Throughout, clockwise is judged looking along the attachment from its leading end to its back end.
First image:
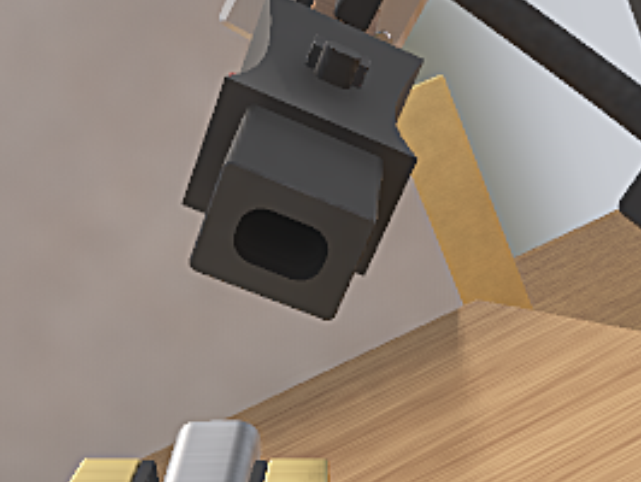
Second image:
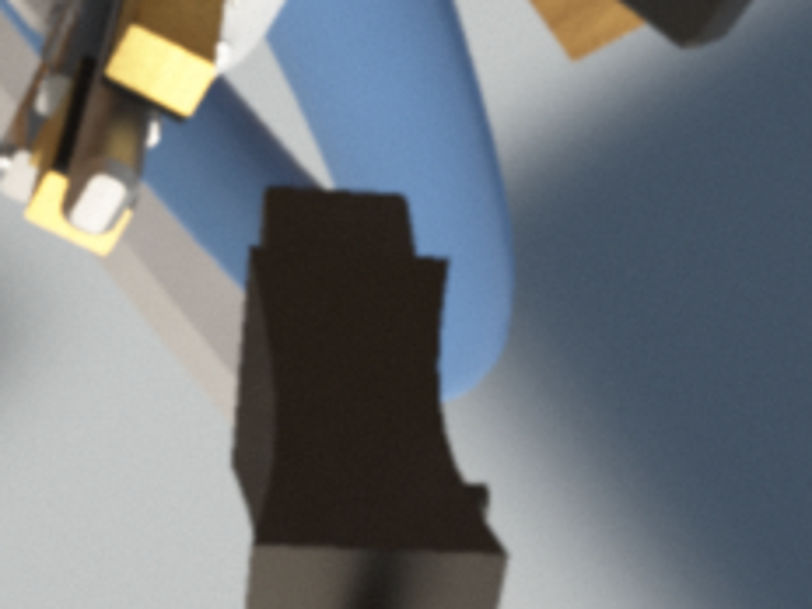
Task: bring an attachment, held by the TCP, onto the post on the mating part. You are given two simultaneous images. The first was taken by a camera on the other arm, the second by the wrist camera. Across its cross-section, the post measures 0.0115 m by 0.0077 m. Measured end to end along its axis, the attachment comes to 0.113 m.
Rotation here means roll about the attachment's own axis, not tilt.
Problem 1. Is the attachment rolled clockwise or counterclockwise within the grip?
Counterclockwise
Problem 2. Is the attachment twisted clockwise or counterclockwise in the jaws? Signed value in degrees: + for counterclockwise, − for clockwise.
+6
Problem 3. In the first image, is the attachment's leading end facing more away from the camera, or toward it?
Toward
